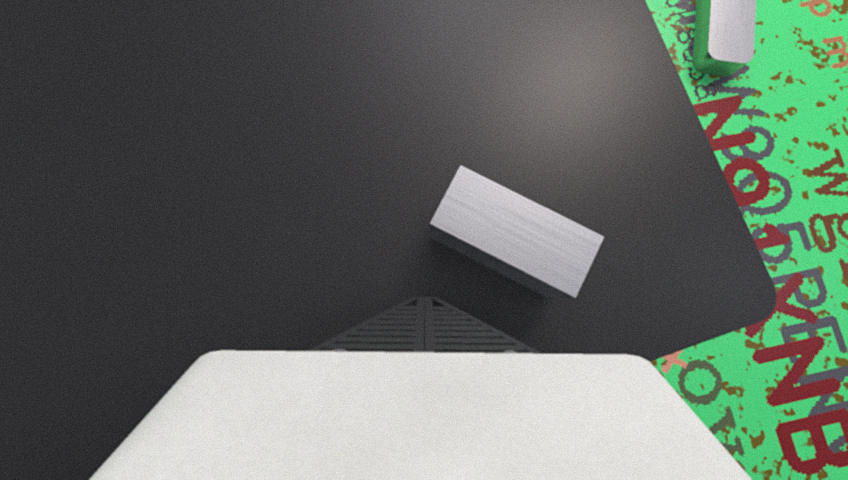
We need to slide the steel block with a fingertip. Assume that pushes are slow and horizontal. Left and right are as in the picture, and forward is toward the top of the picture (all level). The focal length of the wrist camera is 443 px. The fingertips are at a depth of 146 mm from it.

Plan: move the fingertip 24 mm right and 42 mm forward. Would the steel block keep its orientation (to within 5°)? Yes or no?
No
